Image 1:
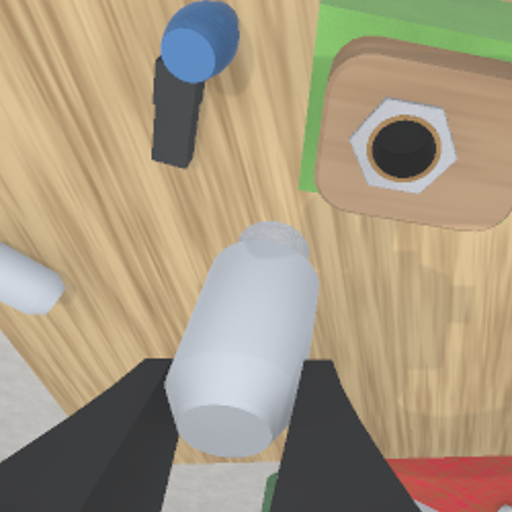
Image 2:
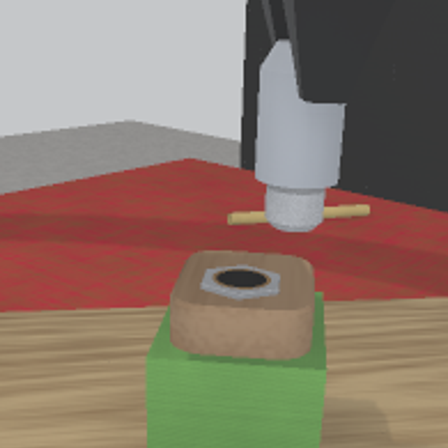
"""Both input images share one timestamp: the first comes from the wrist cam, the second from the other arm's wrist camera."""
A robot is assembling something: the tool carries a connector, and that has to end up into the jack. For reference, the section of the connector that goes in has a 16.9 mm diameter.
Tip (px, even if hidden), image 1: (275, 243)
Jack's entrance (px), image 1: (403, 150)
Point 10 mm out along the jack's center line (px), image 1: (405, 168)
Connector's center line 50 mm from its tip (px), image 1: (225, 431)
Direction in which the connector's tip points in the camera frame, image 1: [0.02, -0.62, 0.79]
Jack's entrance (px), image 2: (241, 278)
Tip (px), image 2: (293, 226)
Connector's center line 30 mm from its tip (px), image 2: (300, 121)
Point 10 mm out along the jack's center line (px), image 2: (242, 250)
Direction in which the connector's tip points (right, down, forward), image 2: [-0.06, 0.91, 0.41]
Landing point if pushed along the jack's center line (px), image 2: (286, 314)
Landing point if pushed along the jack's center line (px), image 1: (291, 182)
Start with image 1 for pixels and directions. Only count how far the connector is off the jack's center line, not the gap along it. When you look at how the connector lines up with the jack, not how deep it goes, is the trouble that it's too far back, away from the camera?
Yes
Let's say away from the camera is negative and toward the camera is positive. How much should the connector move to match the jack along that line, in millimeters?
+14 mm
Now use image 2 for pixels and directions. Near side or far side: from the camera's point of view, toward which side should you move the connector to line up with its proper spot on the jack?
Far side
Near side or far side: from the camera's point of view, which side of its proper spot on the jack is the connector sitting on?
Near side
